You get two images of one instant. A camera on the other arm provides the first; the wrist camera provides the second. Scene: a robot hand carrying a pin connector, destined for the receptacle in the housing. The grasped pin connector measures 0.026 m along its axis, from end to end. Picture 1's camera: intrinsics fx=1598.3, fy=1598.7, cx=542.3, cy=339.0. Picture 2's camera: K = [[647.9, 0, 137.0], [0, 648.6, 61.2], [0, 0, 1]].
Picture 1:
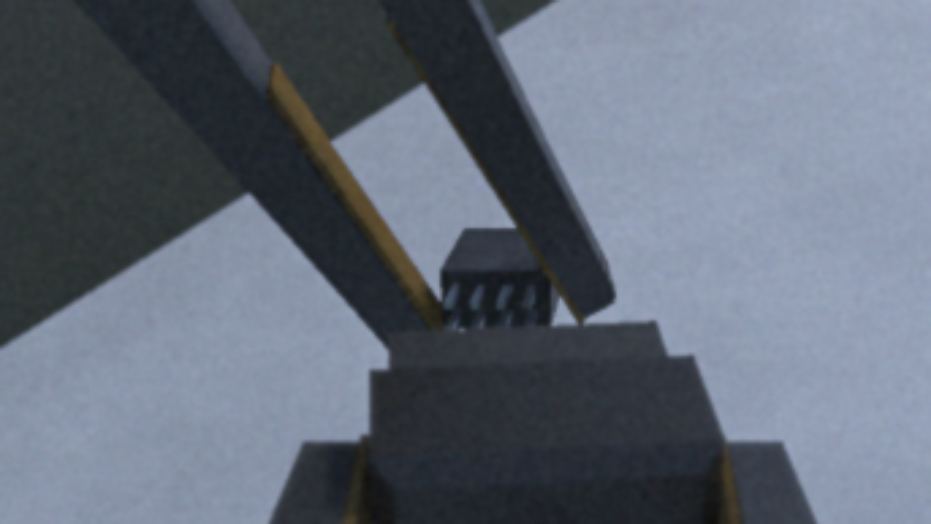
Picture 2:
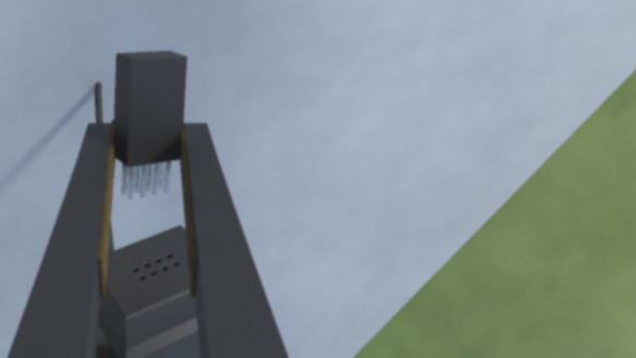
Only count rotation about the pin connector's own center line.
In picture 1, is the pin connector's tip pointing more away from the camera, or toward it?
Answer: toward
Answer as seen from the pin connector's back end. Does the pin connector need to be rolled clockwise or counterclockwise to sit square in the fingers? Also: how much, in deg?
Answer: clockwise, 28°
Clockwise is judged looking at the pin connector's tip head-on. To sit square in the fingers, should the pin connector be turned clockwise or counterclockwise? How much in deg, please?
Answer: counterclockwise, 28°
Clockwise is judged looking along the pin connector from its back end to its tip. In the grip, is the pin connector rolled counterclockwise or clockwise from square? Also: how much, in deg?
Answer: counterclockwise, 28°
